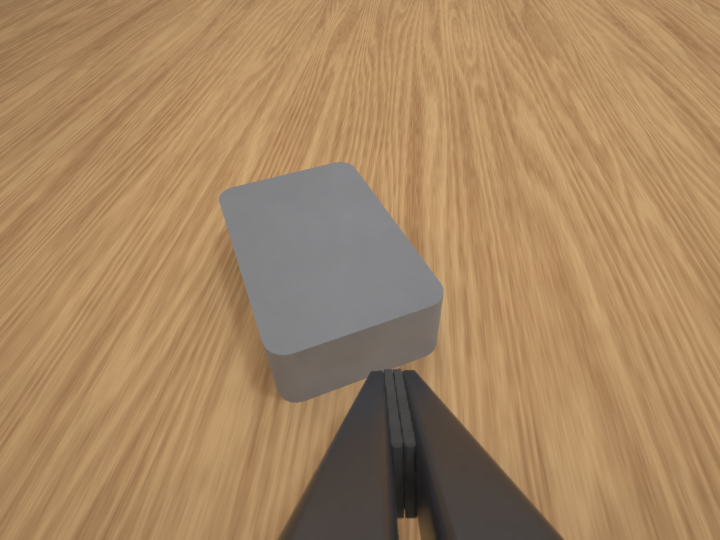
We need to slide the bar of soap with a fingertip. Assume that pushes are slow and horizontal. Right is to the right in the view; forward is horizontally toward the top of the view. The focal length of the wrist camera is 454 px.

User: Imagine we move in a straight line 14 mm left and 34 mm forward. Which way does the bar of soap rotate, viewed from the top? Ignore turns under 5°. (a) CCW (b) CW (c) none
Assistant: c
